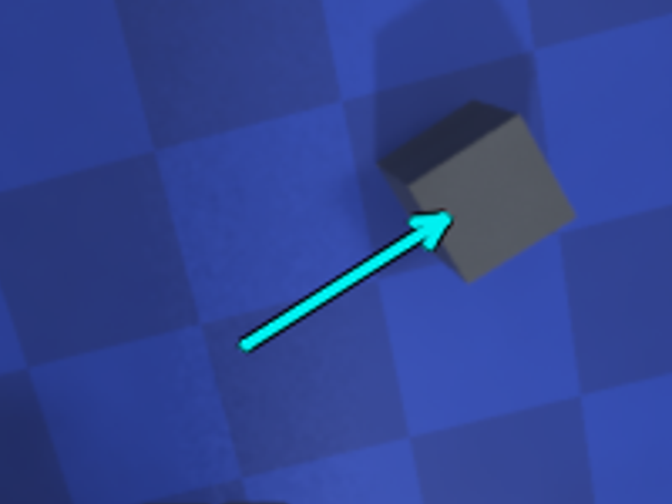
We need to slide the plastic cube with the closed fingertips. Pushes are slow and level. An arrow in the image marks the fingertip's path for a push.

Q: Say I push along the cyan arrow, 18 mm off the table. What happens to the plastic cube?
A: It slides along with almost no turn.
